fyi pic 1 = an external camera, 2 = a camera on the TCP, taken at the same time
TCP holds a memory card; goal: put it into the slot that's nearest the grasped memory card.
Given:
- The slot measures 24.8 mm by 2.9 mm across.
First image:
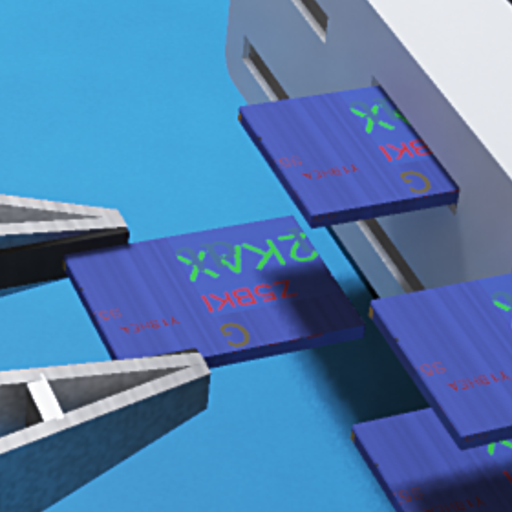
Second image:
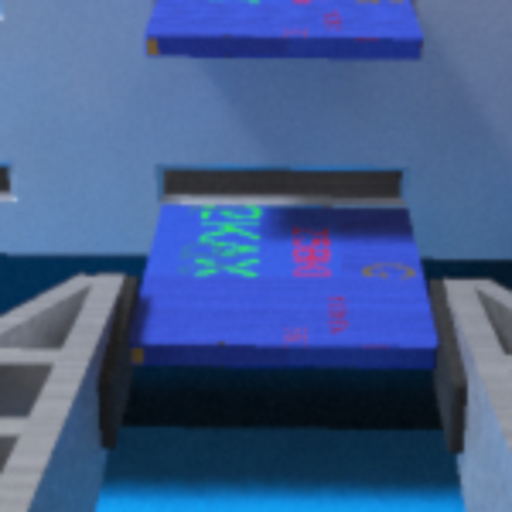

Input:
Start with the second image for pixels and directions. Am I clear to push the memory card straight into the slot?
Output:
Yes. It's lined up and straight, so push it straight in.
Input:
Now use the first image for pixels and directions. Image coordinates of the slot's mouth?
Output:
[394, 261]
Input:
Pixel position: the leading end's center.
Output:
[328, 274]
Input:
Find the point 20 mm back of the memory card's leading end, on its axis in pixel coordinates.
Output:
[183, 301]
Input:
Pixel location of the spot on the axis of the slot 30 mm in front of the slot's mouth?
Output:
[180, 301]
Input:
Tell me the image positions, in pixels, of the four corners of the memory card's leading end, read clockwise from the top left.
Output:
[293, 214], [366, 324], [364, 337], [292, 227]
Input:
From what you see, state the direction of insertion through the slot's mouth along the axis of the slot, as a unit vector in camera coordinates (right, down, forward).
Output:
[0.89, -0.14, 0.43]
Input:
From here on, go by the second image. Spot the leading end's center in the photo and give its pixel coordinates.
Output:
[284, 216]
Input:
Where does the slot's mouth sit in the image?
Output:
[282, 185]
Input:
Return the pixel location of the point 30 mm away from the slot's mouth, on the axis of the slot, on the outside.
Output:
[280, 298]
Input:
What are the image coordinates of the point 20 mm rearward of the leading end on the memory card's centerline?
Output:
[283, 295]
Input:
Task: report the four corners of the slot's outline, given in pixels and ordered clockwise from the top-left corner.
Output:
[162, 170], [402, 173], [401, 200], [163, 197]
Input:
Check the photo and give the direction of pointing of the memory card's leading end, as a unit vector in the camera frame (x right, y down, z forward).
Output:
[0.00, -0.42, 0.91]
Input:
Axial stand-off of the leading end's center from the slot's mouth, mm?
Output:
9.7 mm
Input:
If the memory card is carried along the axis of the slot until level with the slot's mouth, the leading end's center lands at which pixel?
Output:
[285, 184]
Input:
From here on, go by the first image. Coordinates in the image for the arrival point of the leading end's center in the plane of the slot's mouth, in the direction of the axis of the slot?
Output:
[395, 261]
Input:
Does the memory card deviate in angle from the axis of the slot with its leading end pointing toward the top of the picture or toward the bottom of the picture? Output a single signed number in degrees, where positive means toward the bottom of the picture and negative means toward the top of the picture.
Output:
0
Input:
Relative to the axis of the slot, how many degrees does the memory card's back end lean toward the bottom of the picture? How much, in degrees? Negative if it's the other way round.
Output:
0
